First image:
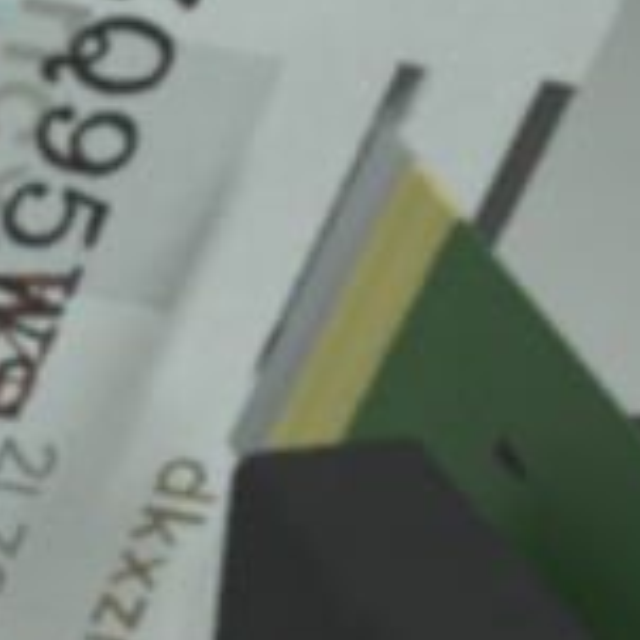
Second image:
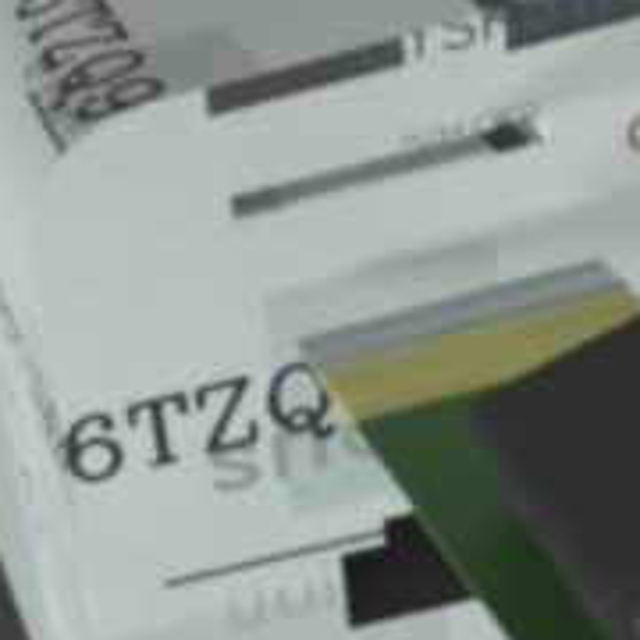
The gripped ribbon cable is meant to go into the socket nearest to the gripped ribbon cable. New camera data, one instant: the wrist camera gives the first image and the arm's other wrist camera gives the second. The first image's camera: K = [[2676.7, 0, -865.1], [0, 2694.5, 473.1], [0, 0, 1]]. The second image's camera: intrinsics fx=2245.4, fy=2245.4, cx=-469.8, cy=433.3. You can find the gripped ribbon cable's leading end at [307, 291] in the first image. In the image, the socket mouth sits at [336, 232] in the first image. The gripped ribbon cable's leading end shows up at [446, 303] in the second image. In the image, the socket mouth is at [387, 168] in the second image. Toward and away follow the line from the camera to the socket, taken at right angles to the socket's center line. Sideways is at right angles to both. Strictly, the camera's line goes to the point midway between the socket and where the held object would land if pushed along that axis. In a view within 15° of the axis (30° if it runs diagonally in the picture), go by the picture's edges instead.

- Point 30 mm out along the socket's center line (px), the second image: [581, 393]
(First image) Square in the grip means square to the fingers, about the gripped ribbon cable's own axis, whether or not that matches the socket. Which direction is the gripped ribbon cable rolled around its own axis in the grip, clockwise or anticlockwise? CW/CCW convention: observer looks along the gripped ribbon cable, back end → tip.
Clockwise
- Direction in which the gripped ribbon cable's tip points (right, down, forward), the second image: [-0.06, -0.52, 0.85]
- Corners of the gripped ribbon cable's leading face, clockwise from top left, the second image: [296, 338], [597, 257], [597, 267], [297, 348]
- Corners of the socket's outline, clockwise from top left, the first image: [401, 65], [429, 70], [276, 389], [250, 384]
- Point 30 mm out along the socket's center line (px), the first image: [576, 516]
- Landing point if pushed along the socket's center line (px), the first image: [246, 214]
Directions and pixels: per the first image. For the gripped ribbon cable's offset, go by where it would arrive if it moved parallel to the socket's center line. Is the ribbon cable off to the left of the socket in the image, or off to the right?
It's off to the left.
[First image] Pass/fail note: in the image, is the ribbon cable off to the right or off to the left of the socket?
Off to the left
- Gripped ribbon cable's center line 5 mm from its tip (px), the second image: [479, 341]
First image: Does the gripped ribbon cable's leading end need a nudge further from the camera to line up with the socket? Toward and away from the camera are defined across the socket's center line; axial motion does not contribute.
Yes
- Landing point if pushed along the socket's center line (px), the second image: [394, 239]
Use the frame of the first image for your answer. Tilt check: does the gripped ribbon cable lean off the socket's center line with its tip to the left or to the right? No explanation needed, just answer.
Right
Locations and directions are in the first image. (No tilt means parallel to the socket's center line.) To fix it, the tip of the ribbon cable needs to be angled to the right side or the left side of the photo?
It needs to be angled to the left side.
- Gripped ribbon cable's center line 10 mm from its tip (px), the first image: [373, 387]
